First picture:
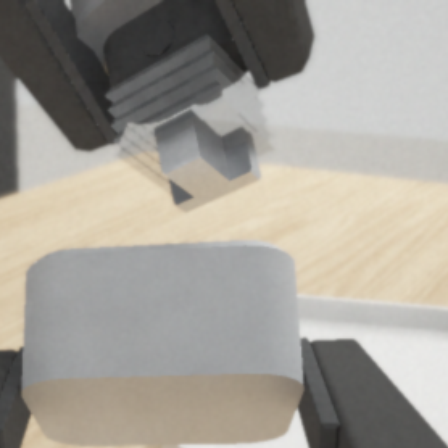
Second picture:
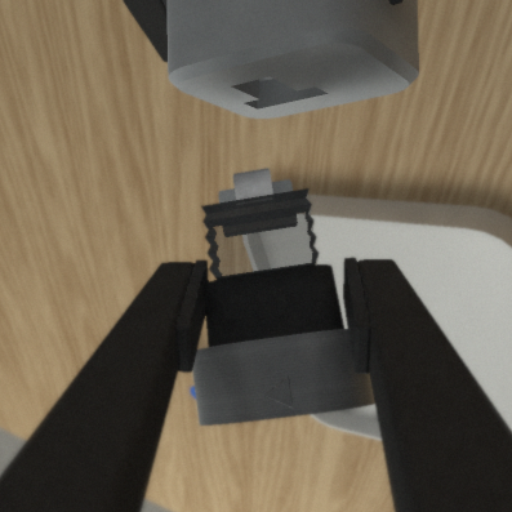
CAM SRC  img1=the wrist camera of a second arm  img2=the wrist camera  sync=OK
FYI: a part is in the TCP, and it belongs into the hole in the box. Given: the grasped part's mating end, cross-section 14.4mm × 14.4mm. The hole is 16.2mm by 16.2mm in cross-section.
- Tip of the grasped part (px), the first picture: (202, 182)
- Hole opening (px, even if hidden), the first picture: (190, 290)
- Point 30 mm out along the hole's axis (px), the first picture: (185, 128)
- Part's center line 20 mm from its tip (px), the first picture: (181, 79)
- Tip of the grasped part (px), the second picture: (253, 180)
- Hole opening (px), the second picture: (271, 92)
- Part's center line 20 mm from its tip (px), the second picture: (267, 283)
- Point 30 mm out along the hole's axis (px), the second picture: (274, 247)
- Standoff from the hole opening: 17 mm
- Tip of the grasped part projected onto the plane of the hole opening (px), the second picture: (251, 90)
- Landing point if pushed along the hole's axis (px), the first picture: (206, 280)
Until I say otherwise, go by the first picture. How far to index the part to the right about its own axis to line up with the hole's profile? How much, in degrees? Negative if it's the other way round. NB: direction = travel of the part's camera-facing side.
28
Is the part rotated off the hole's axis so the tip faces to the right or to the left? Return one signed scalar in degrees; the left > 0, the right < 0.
-8
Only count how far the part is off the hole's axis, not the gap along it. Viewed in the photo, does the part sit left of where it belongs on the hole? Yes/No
No
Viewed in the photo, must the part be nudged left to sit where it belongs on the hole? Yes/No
Yes
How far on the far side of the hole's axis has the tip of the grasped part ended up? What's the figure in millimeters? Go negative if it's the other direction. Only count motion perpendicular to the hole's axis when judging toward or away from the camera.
-3
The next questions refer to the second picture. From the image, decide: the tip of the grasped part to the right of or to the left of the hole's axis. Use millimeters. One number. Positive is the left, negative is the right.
4
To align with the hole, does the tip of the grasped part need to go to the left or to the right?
Right
